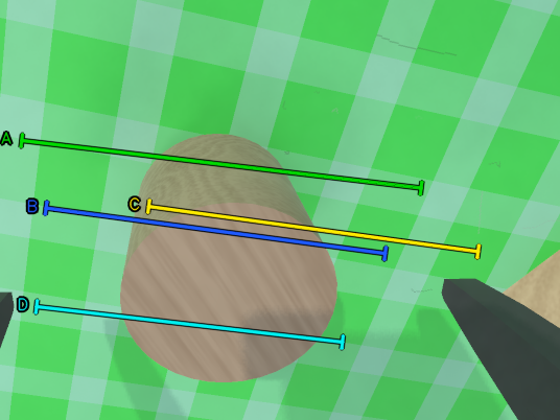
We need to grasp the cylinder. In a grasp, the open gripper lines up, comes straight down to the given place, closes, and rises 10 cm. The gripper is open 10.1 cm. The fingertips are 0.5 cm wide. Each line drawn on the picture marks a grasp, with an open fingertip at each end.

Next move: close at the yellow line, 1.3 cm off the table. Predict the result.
A finger hits the cylinder on the way in.
